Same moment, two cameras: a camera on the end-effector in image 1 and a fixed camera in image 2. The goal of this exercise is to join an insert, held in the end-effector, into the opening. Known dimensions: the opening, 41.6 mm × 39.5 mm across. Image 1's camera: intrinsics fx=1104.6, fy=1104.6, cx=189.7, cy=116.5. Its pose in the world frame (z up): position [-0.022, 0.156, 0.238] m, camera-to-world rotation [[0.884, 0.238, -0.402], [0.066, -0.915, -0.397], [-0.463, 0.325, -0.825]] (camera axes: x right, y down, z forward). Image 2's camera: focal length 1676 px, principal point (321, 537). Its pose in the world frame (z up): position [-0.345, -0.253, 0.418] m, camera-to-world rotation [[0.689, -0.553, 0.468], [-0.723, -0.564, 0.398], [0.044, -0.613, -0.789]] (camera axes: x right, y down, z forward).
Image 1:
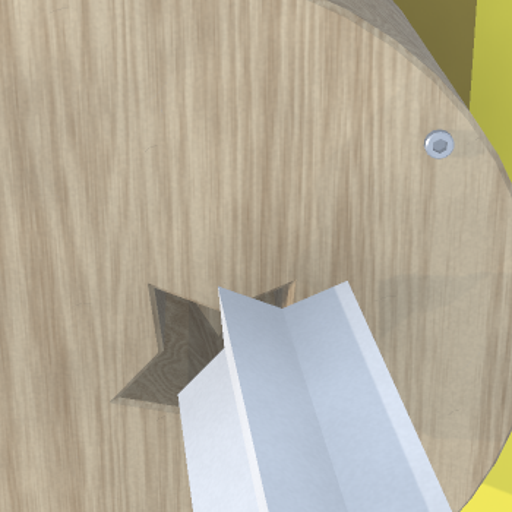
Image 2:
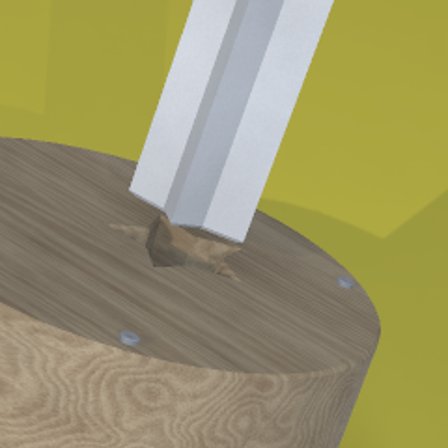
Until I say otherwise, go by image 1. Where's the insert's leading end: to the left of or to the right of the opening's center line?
Right
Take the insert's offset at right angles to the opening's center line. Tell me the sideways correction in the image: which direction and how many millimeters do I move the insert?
Left, 10.9 mm
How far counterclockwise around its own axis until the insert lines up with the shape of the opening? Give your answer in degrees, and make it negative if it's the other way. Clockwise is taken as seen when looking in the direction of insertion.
+1
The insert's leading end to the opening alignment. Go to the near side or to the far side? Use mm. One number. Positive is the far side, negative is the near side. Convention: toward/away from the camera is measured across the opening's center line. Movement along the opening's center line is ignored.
+5.3
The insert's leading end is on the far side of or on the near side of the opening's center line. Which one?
Near side
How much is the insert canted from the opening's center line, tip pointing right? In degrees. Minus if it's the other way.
-5
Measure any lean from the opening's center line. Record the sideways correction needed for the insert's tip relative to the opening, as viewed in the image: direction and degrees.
Right, 5°
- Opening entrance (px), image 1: (223, 368)
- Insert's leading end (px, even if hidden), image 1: (279, 357)
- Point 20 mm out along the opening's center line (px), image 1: (226, 432)
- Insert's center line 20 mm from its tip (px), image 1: (298, 421)
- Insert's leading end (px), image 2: (191, 216)
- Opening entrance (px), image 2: (180, 246)
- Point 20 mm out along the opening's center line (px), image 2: (199, 185)
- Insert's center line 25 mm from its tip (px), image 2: (218, 139)
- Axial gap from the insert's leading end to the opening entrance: 5.8 mm
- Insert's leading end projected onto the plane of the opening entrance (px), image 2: (185, 234)
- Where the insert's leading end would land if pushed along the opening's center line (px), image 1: (277, 340)
